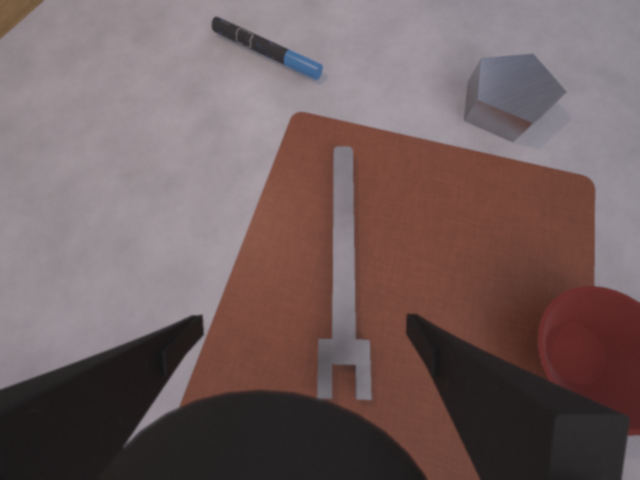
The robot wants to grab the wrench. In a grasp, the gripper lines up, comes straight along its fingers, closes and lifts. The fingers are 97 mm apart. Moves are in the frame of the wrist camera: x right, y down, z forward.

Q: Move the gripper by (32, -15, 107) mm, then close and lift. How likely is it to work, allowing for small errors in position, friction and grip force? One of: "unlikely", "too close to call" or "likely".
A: likely

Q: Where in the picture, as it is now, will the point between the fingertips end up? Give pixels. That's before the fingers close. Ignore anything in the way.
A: (348, 270)

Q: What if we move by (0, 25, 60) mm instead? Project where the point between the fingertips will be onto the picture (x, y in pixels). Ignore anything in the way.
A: (309, 334)

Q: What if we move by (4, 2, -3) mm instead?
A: (312, 329)

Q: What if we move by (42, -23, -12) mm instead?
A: (398, 280)

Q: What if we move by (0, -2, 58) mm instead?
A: (308, 296)
